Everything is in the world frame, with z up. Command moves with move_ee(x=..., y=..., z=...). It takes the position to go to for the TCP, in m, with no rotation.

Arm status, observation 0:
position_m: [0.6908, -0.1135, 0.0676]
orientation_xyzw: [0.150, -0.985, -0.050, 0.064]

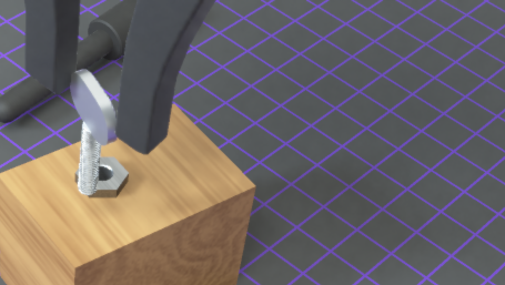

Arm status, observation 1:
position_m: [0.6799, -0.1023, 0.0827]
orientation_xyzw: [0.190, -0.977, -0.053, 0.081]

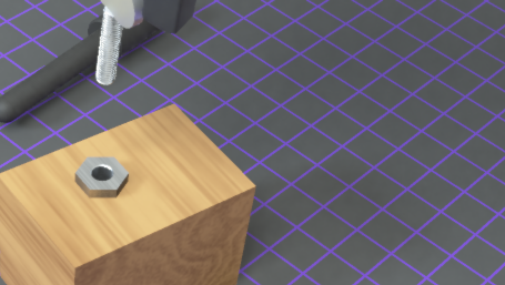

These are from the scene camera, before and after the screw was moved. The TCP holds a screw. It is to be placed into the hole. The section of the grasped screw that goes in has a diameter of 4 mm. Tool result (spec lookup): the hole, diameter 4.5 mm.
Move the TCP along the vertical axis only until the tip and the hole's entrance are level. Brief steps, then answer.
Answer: Now at [0.6799, -0.1023, 0.0827]
Move by [0.0000, 0.0000, -0.0233]
x: 0.6799 + 0.0000 = 0.6799
y: -0.1023 + 0.0000 = -0.1023
z: 0.0827 - 0.0233 = 0.0594
Answer: move_ee(x=0.6799, y=-0.1023, z=0.0594)
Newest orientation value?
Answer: [0.190, -0.977, -0.053, 0.081]
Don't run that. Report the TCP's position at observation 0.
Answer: [0.6908, -0.1135, 0.0676]
